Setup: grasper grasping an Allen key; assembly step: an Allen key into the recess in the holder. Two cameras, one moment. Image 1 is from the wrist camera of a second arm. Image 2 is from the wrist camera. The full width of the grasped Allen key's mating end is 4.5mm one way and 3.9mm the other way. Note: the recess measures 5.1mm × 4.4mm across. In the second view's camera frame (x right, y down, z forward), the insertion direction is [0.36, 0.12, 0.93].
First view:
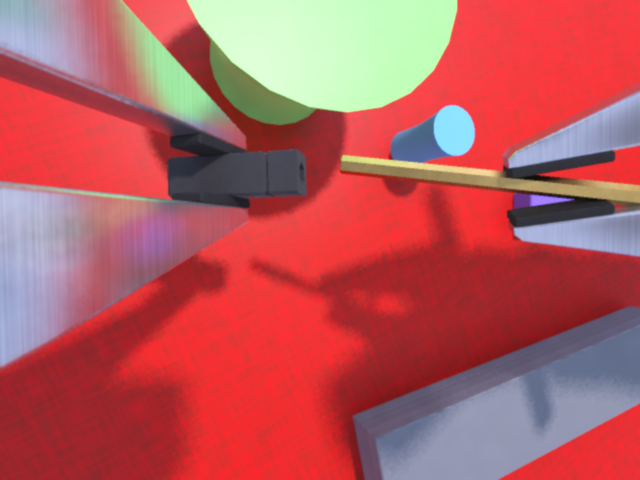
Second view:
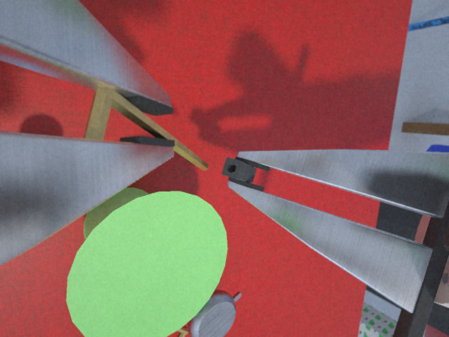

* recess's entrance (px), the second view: [231, 167]
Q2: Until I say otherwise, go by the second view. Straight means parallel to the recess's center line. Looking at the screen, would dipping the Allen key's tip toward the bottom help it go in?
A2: No
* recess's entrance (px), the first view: [301, 173]
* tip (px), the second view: [204, 166]
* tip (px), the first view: [340, 164]
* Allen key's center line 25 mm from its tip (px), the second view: [181, 149]
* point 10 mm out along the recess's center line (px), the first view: [347, 171]
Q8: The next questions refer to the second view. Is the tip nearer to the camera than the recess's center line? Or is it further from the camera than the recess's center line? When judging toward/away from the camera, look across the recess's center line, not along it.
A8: further
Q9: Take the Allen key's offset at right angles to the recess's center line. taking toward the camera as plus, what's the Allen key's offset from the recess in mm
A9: -10.4 mm
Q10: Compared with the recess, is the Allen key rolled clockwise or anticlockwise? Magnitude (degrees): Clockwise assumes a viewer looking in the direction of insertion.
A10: Can't tell exactly from this view: probably between 5° clockwise and 23° anticlockwise. A closer look or another angle would help.
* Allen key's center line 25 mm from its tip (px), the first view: [447, 175]
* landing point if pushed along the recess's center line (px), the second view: [211, 168]
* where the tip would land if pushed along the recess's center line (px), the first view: [311, 166]
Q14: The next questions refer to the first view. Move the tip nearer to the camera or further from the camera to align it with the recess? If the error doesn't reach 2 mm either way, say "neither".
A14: nearer
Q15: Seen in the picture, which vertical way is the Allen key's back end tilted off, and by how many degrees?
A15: Down, 9°
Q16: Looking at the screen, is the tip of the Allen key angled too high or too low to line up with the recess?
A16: Too high
